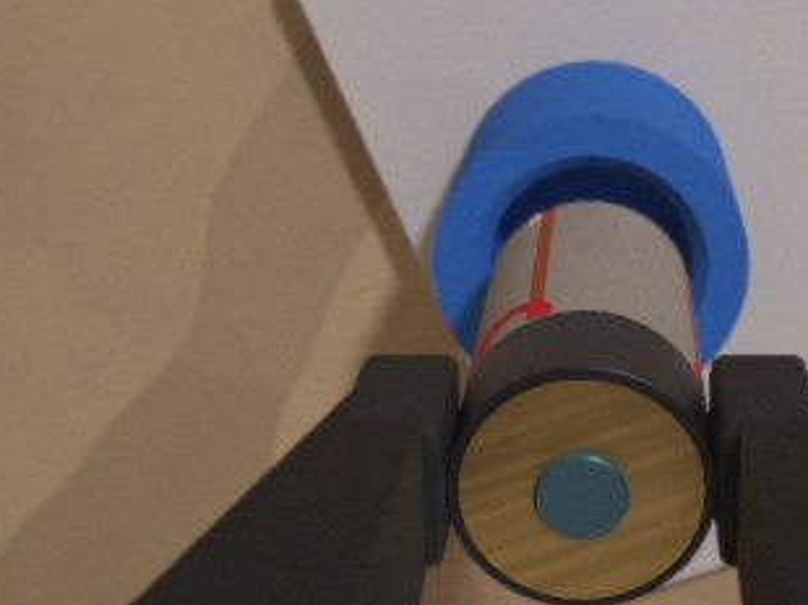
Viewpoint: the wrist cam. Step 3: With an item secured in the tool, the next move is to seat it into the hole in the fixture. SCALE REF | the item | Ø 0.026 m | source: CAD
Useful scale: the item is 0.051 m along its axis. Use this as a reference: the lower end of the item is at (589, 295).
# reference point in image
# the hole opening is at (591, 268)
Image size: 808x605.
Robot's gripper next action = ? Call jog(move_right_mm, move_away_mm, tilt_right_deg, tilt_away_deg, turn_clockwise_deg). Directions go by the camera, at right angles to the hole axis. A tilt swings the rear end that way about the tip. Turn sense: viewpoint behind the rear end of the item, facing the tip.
jog(0.1, 0.1, 0, 0, 0)
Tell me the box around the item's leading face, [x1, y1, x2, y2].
[490, 200, 689, 386]
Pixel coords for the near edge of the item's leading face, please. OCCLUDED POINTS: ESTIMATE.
(593, 200)
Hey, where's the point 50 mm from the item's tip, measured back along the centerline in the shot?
(581, 492)
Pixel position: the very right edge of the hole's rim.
(693, 272)
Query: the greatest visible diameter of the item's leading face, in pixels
199 px
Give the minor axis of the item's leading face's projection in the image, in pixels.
185 px
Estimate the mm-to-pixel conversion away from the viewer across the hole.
6.8
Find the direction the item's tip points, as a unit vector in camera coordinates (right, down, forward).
[0.00, -0.30, 0.95]
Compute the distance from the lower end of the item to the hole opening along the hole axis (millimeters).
10.3 mm
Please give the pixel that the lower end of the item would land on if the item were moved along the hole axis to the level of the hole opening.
(590, 267)
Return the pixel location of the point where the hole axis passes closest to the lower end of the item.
(590, 296)
